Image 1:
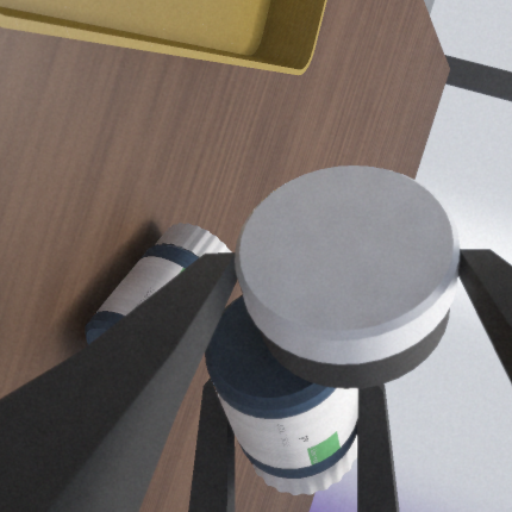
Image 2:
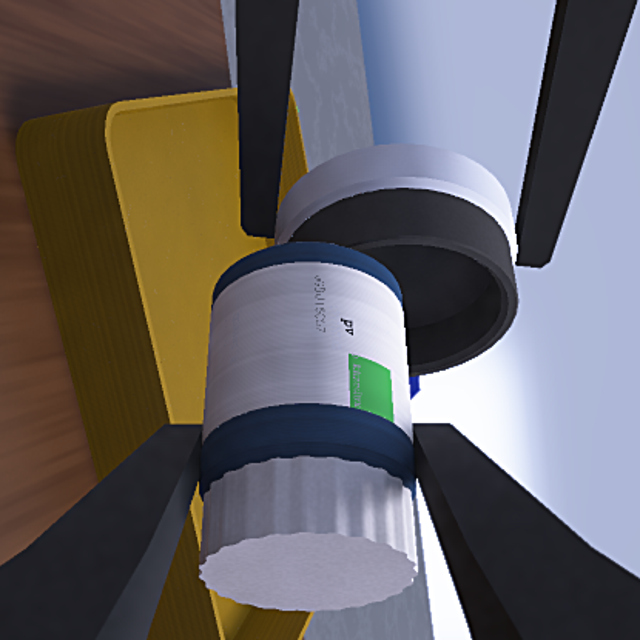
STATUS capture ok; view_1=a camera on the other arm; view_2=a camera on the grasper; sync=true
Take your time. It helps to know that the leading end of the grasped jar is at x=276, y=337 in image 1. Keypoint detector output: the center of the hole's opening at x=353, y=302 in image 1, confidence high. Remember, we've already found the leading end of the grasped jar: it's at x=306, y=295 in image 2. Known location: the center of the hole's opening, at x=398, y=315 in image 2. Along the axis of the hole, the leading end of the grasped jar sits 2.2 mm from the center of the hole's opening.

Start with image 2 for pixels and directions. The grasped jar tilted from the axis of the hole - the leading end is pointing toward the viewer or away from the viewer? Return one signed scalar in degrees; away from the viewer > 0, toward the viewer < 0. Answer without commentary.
0

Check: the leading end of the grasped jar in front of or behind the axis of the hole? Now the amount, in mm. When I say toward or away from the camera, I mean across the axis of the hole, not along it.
in front, 10 mm

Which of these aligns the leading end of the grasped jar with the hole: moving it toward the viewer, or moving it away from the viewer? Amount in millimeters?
away, 10 mm

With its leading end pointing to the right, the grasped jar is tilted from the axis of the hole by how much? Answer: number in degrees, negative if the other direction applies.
0
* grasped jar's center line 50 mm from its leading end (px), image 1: x=302, y=430
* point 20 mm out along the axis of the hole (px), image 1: x=358, y=346
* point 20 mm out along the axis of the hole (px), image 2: x=404, y=401
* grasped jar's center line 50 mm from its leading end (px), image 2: x=308, y=545
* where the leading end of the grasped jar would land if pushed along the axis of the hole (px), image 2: x=306, y=287
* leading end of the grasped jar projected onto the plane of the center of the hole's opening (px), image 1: x=274, y=332
